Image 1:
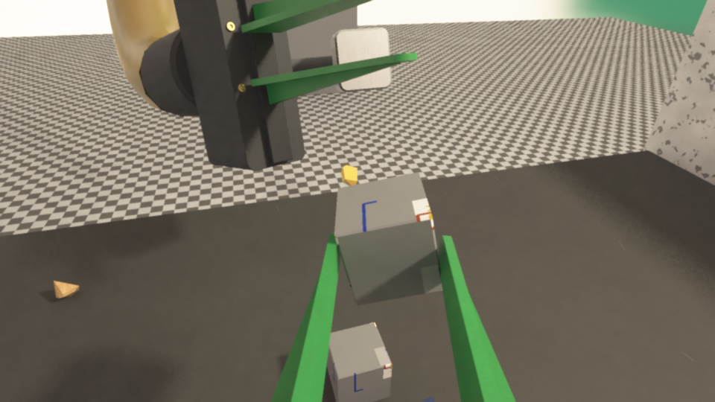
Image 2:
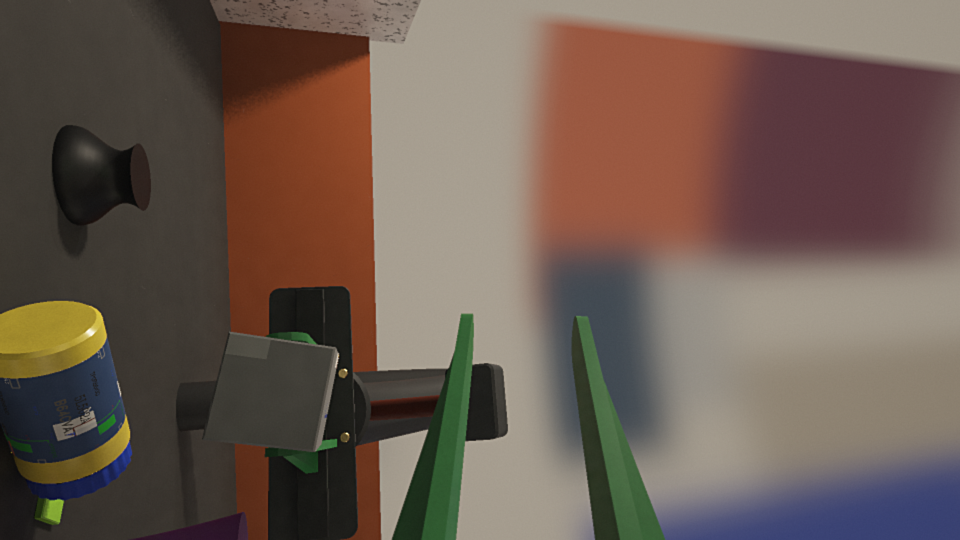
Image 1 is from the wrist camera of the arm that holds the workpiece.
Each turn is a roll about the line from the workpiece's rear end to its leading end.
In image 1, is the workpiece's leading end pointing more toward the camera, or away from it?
Away
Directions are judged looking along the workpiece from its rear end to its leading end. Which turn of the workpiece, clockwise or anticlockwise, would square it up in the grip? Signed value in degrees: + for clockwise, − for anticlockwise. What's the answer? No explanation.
13
